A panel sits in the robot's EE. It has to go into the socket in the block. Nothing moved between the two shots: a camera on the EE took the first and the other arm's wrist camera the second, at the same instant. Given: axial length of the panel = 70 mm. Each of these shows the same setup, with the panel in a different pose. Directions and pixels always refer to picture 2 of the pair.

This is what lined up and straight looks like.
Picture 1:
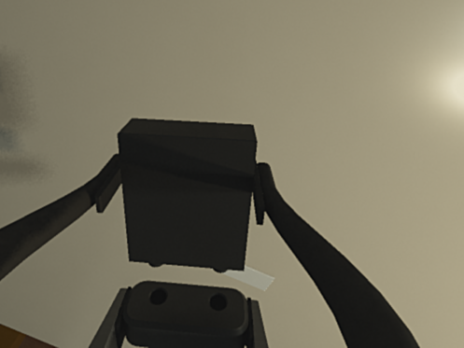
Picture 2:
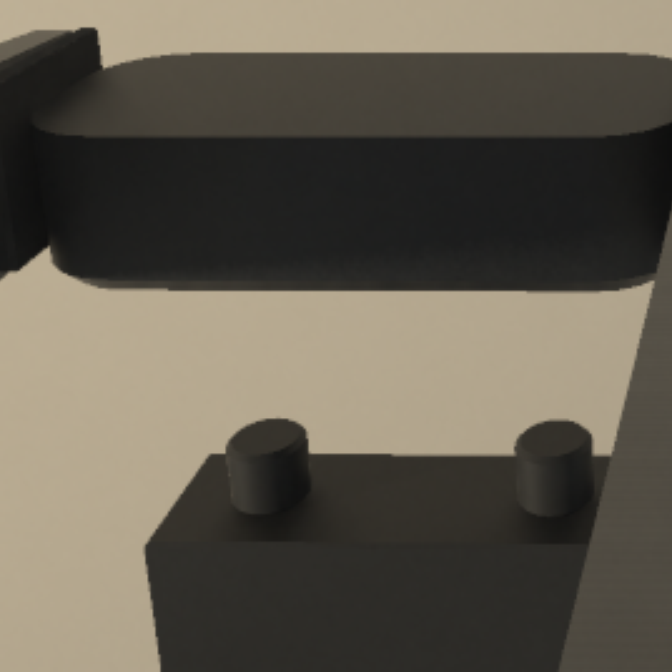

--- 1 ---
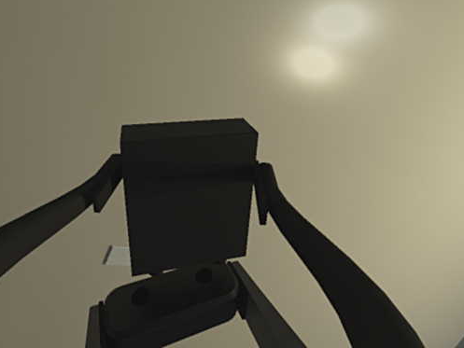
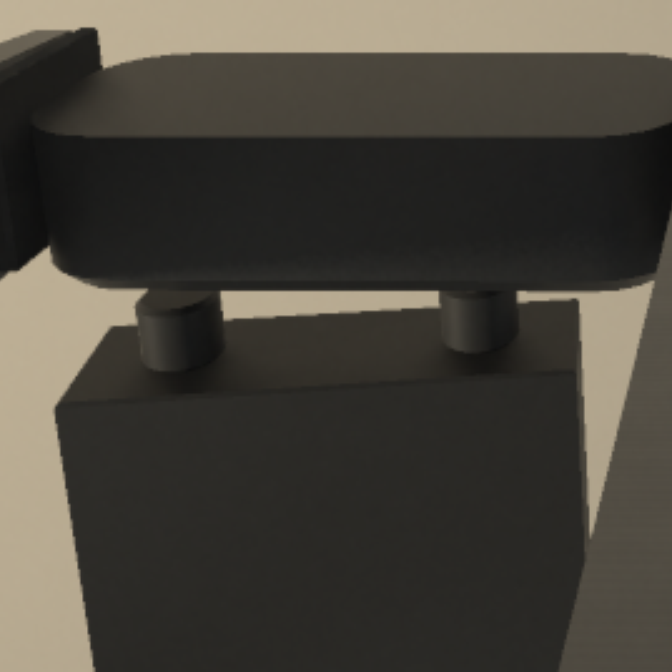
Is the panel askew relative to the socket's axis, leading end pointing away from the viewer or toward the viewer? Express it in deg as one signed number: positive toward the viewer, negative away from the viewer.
0
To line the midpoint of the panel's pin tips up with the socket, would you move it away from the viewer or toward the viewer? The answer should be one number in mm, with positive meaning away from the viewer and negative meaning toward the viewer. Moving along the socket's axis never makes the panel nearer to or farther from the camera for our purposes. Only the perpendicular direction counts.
-5.3
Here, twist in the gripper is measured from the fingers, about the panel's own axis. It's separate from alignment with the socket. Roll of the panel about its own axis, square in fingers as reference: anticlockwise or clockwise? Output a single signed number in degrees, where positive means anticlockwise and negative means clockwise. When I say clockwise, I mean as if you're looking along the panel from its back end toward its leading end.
18
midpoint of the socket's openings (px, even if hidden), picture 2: (392, 232)
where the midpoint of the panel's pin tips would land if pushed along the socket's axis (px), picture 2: (322, 221)

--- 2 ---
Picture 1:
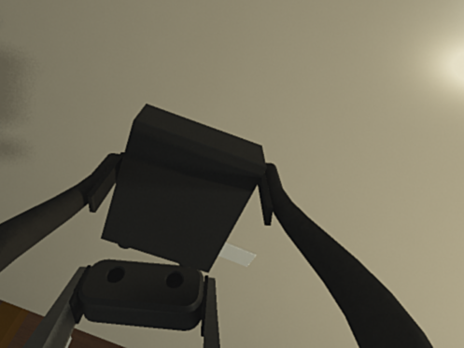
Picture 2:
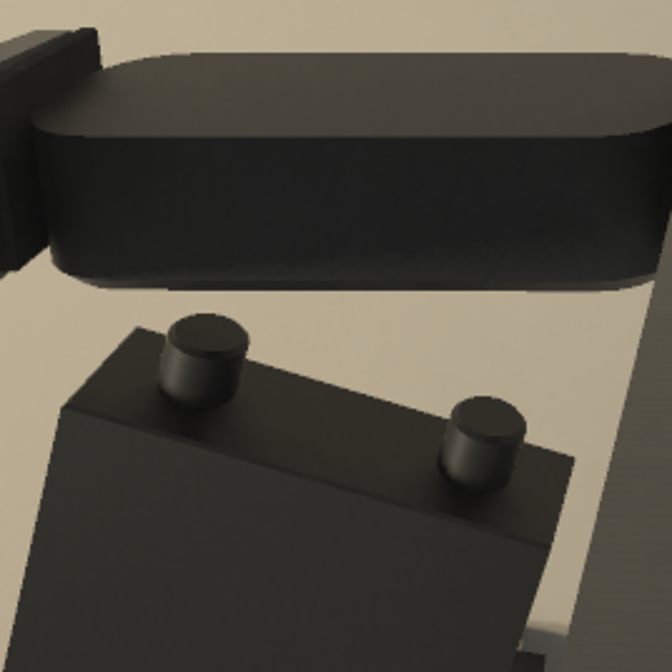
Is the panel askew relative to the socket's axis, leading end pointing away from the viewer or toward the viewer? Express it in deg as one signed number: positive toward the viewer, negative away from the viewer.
7
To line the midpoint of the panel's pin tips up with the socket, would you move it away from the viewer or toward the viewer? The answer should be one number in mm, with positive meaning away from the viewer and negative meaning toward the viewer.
-3.2
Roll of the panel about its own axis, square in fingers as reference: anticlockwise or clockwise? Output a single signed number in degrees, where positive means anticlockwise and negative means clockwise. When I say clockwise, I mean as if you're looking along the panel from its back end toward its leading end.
0
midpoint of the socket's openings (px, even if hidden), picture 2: (392, 232)
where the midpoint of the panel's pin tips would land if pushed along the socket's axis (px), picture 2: (338, 227)

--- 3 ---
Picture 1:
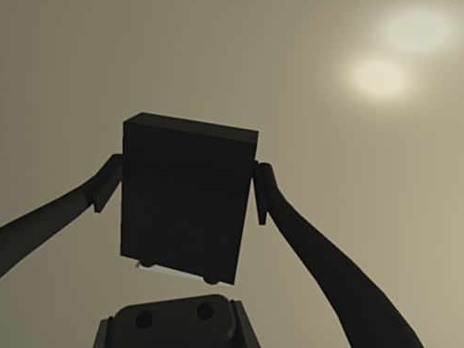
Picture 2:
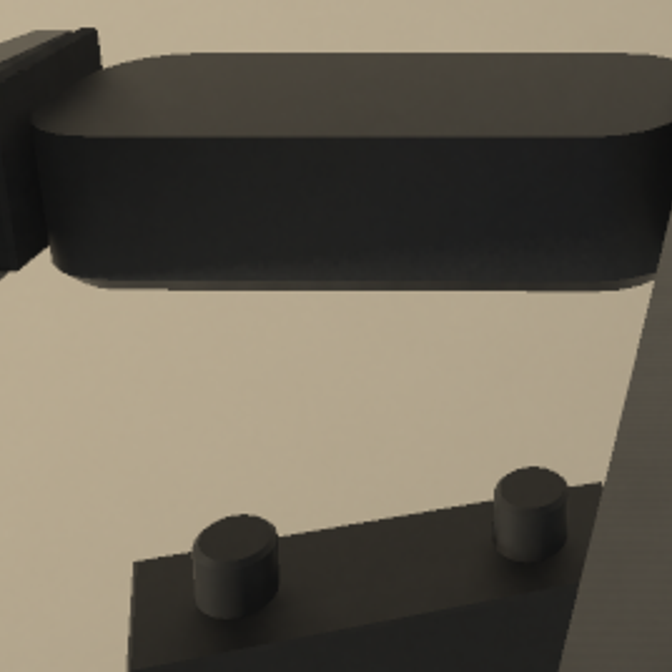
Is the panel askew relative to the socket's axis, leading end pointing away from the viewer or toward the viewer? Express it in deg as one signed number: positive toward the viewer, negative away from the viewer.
5
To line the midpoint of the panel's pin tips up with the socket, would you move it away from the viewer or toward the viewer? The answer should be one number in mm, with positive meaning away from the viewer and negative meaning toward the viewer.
0.7
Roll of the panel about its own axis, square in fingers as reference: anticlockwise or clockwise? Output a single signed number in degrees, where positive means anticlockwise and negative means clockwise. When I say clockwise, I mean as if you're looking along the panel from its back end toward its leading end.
-8
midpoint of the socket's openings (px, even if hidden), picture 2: (392, 232)
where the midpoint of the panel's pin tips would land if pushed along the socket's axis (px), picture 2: (365, 238)

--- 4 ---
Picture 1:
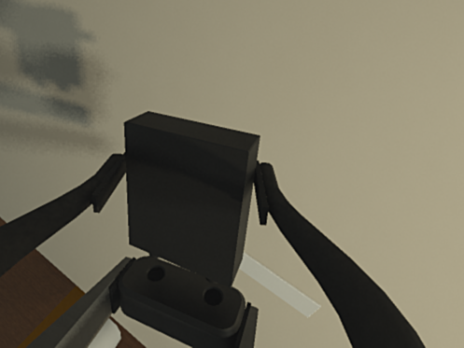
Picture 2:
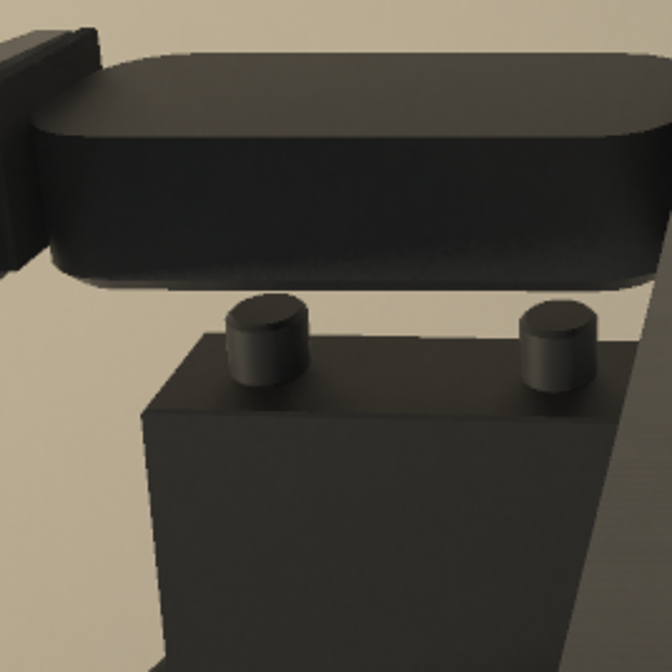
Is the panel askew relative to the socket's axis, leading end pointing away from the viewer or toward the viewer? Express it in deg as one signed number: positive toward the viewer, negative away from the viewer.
1
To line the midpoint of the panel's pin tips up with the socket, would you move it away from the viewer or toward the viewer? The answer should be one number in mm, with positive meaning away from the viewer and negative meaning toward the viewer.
-1.9
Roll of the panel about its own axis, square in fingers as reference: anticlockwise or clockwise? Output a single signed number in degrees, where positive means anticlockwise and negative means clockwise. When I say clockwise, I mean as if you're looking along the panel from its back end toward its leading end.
-19
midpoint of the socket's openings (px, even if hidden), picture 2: (392, 232)
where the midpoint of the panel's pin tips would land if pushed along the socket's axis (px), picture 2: (405, 223)
